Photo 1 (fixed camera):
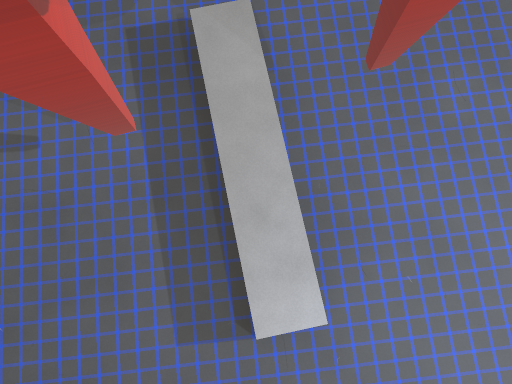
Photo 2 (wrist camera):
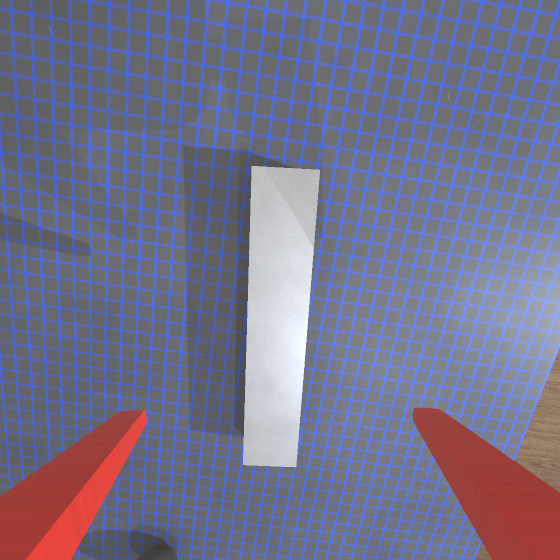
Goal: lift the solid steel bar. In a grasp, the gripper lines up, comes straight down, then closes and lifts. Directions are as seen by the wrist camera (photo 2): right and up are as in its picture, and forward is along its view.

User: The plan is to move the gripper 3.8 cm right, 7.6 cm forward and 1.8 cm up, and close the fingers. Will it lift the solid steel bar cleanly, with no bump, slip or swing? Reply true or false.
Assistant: false

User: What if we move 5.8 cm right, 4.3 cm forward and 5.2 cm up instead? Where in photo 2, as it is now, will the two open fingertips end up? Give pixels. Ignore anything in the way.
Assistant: (305, 265) and (490, 264)

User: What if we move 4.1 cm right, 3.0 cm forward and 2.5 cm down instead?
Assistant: (270, 438) and (472, 436)

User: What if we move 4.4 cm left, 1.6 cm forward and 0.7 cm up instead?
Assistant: (51, 379) and (281, 377)

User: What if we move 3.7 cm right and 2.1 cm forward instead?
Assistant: (261, 390) and (479, 389)
